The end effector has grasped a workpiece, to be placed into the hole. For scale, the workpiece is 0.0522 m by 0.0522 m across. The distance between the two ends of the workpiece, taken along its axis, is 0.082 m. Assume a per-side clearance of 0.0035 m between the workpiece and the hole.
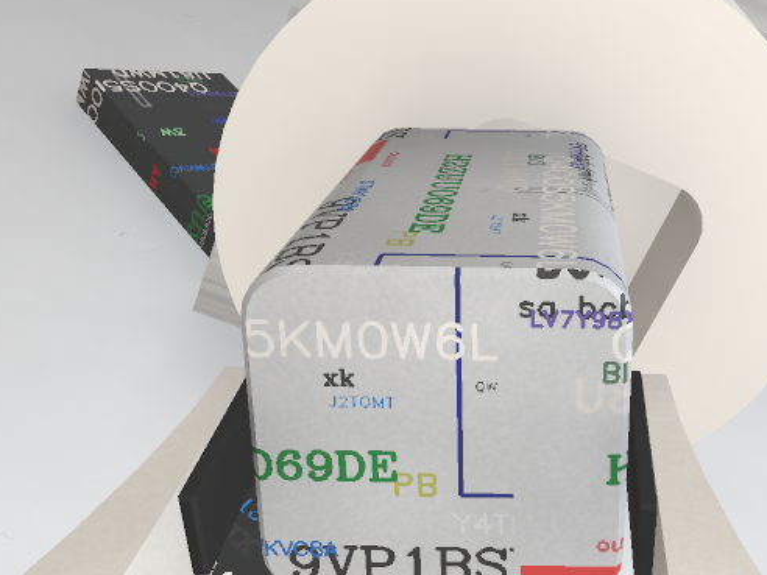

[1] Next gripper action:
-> Swing the workpiece's tail end 7° away from the camera, pivoting on its leading end. Twist it 23° clockwise, as seen from its tail end. Move the workpiece 15 mm right and 6 mm away from the camera. Then slide it straight in.
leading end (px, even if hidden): (487, 239)
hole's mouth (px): (548, 261)
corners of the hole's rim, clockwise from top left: (478, 102), (720, 203), (609, 398), (387, 315)
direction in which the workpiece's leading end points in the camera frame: [0.00, -0.27, 0.96]
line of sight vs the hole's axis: 29°
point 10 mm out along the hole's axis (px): (547, 282)
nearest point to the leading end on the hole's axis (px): (548, 268)
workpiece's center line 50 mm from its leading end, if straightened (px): (462, 371)
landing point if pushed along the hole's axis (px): (488, 233)
